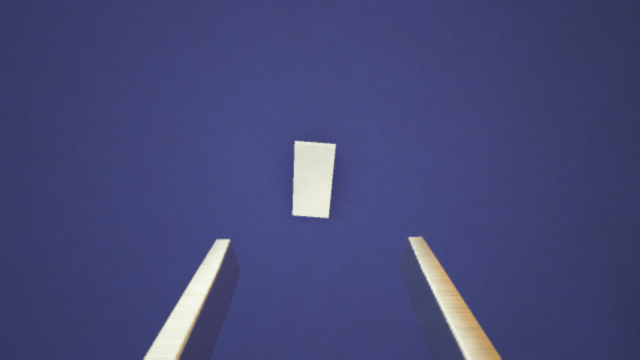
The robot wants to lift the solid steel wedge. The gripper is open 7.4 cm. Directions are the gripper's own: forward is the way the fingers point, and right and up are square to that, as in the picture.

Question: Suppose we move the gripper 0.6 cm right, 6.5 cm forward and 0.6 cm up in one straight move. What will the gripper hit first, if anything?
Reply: Nothing

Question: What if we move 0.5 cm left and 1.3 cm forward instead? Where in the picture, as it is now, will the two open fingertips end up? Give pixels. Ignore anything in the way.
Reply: (233, 235) and (384, 233)

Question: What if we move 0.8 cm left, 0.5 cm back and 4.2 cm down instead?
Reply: (235, 318) and (376, 315)

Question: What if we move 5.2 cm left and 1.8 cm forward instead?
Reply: (143, 229) and (290, 227)

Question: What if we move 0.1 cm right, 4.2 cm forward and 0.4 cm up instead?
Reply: (256, 194) and (383, 192)

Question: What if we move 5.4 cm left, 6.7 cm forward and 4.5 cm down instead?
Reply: (201, 226) and (297, 224)

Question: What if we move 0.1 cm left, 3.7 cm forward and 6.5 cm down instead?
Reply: (267, 275) and (369, 274)

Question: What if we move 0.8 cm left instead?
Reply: (217, 257) and (383, 254)

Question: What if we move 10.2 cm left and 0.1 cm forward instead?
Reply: (6, 258) and (173, 255)
